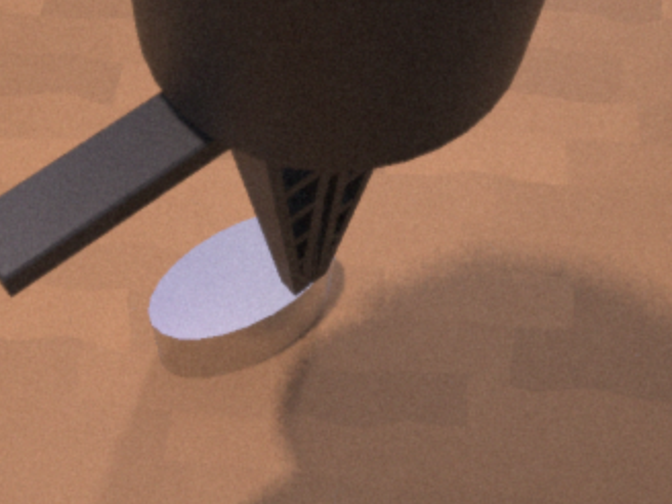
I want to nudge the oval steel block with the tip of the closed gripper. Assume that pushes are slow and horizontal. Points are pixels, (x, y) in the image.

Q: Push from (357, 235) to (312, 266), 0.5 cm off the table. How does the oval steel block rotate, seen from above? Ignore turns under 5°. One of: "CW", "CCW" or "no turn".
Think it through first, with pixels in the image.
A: In the image, it goes mostly left.
The center of mass is at (245, 296). Projected to the push's height, it's at (245, 311).
The push's line passes through the center of mass.
Pushing left, through the center of mass, slides it with almost no turn.
Answer: no turn
